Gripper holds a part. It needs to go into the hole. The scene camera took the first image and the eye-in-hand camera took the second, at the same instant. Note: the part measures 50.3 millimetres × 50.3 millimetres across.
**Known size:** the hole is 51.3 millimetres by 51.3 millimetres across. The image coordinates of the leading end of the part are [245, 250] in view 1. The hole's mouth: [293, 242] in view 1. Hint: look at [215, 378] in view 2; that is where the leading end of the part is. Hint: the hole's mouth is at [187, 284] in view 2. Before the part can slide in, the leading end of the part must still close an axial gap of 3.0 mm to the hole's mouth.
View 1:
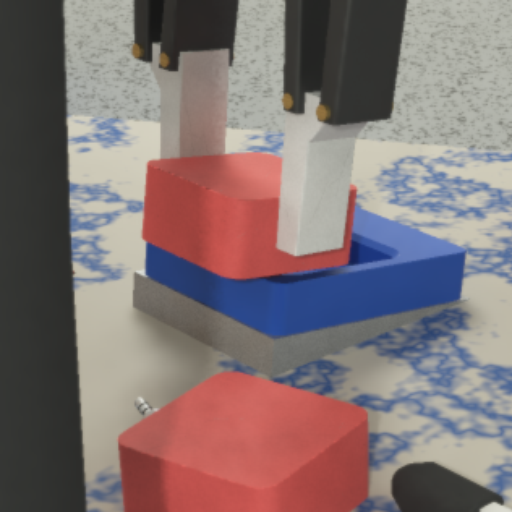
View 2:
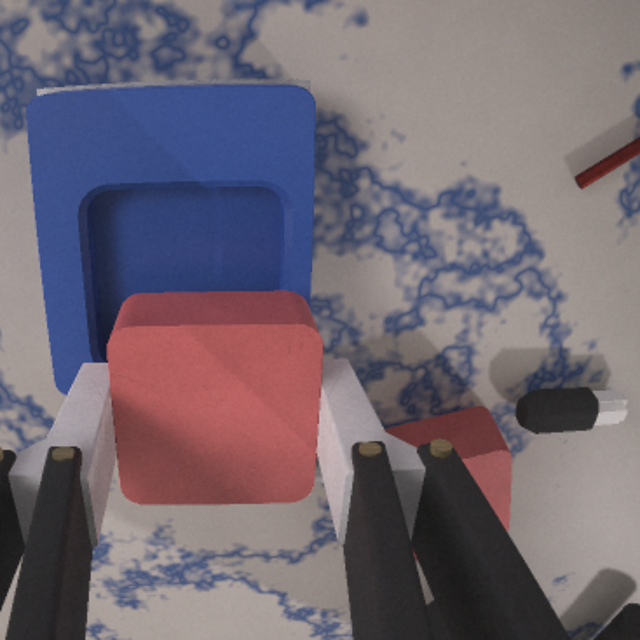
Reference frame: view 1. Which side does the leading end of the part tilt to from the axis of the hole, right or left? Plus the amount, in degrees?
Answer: 1° left

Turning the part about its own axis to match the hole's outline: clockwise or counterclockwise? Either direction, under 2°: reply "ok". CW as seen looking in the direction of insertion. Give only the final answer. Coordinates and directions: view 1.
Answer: ok

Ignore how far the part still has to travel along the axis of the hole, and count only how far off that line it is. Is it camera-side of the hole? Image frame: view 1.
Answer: Yes.

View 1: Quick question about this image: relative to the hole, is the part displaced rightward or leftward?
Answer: It's displaced leftward.

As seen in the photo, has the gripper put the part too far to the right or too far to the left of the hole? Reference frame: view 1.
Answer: It has put it too far to the left.
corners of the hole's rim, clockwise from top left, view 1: [184, 231], [302, 214], [402, 254], [283, 275]
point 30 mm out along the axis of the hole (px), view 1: [300, 154]
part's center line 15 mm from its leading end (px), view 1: [249, 204]
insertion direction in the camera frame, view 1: [-0.10, 0.93, 0.36]
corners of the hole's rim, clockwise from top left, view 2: [83, 192], [285, 188], [281, 370], [99, 372]
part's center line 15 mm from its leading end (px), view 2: [215, 403]
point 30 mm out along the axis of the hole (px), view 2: [182, 329]
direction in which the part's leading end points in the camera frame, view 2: [0.01, -0.41, 0.91]
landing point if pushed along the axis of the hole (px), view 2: [215, 373]
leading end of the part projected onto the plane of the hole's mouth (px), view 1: [244, 258]

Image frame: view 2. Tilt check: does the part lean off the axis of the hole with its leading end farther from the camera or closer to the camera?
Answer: farther
